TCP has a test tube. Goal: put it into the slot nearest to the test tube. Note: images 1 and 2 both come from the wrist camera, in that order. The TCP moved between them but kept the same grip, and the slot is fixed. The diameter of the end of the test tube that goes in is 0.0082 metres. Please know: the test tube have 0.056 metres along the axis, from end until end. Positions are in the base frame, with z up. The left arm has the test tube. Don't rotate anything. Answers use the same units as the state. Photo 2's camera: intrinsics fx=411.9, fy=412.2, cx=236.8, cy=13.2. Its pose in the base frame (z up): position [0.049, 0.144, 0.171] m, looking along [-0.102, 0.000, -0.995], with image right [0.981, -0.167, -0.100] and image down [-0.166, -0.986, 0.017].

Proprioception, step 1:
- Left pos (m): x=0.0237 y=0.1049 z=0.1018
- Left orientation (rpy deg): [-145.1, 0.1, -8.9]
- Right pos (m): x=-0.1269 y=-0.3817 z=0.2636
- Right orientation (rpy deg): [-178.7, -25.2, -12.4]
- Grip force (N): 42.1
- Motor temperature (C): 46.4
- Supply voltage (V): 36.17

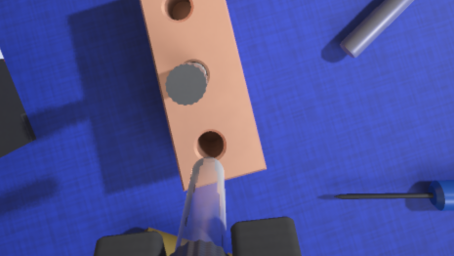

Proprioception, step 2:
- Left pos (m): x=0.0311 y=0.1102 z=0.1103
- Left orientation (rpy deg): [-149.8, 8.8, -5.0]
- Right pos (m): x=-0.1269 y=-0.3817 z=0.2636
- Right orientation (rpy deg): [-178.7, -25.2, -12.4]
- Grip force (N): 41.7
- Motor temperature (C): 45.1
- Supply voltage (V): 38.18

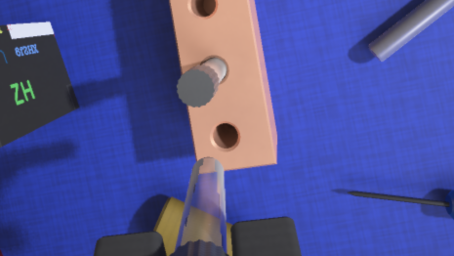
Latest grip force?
41.7 N

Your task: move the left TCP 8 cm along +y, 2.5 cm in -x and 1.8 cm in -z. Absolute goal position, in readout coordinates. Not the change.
x=0.0061 y=0.1902 z=0.0923

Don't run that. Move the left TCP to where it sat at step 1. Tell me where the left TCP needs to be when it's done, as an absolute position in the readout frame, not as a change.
x=0.0237 y=0.1049 z=0.1018
